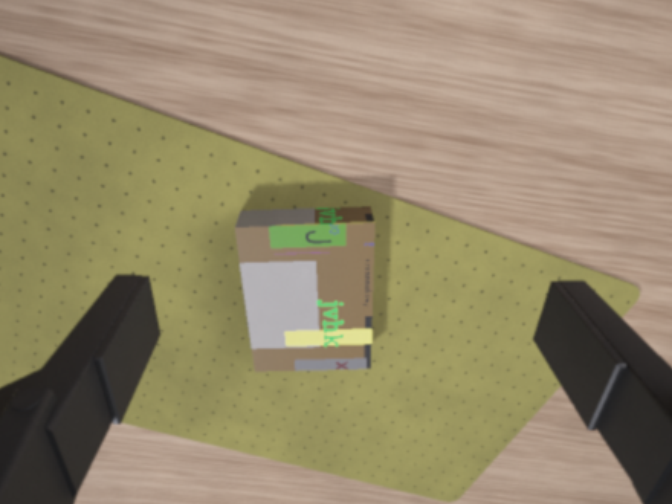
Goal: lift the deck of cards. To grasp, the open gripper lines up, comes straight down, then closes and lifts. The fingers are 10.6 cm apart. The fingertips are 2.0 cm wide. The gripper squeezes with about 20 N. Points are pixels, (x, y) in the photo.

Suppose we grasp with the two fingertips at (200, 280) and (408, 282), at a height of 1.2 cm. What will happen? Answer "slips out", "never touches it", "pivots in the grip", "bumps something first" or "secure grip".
secure grip
